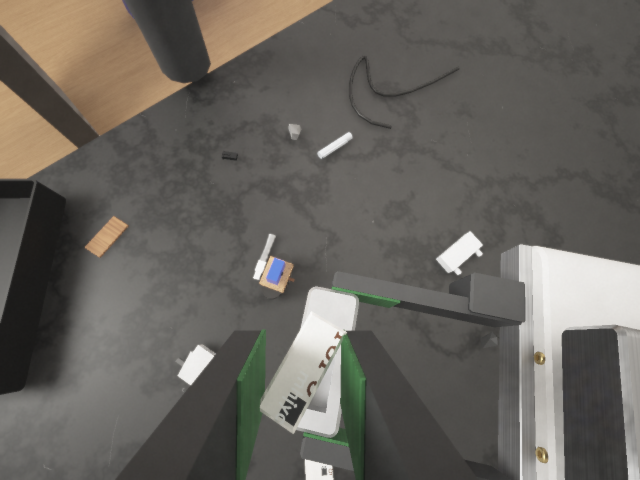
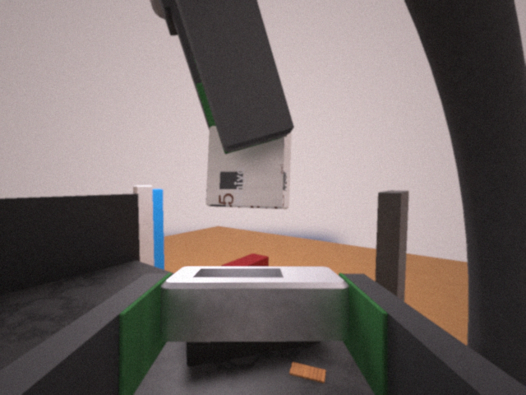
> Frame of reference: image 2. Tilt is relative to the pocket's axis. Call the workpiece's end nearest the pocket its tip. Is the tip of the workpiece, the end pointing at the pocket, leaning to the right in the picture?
No
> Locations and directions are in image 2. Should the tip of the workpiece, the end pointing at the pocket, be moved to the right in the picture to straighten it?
Yes
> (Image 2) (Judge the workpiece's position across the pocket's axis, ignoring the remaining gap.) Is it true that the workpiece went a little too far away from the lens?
Yes
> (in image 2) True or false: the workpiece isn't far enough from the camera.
False
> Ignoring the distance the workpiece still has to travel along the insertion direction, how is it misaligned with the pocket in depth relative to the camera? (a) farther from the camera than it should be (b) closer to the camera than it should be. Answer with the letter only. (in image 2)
a
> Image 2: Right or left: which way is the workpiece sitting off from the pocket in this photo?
right
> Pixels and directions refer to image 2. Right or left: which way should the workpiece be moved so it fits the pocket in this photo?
left
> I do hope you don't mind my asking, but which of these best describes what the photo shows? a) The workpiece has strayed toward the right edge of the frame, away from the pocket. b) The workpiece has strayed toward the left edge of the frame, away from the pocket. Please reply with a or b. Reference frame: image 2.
a
